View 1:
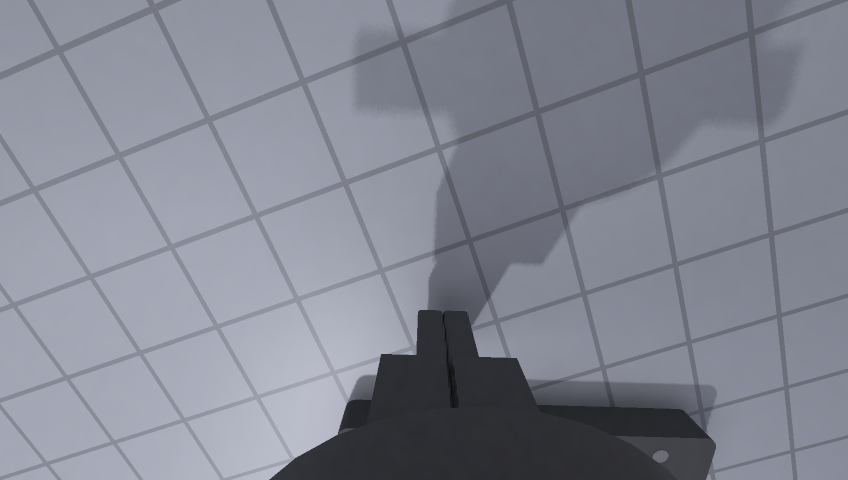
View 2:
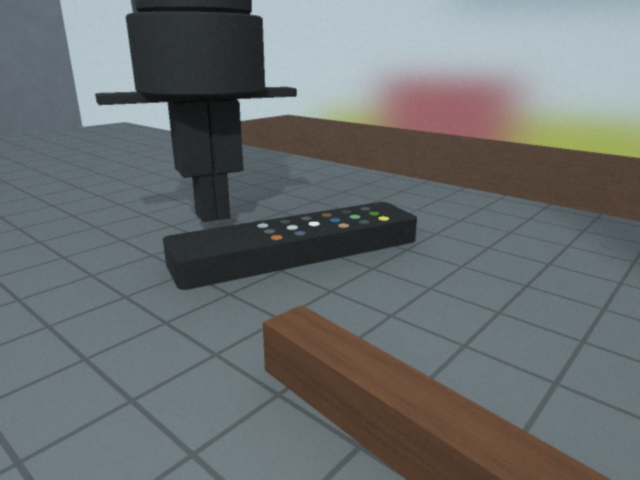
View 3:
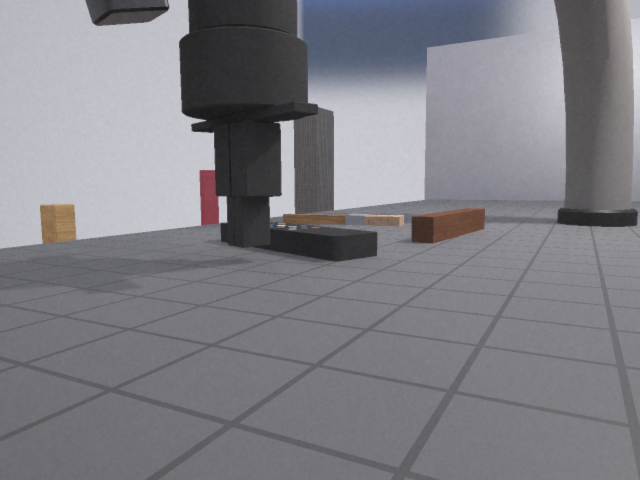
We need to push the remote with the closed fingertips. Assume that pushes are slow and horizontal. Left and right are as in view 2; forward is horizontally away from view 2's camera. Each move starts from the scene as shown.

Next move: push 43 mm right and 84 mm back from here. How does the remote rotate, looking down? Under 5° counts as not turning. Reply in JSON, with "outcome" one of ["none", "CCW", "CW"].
{"outcome": "CCW"}

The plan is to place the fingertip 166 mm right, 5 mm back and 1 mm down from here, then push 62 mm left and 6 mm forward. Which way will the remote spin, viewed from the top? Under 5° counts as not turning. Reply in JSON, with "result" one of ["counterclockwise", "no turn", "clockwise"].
{"result": "counterclockwise"}

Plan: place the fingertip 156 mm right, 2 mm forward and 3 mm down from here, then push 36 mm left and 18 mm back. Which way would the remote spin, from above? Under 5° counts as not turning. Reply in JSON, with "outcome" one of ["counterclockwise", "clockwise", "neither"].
{"outcome": "neither"}

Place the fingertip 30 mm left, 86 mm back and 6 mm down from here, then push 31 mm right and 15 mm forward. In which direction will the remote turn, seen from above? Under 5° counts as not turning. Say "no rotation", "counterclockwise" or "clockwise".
no rotation

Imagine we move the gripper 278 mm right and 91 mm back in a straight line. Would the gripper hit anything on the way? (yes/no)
yes

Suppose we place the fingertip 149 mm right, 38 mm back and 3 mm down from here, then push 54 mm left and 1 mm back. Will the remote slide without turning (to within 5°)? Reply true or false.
false
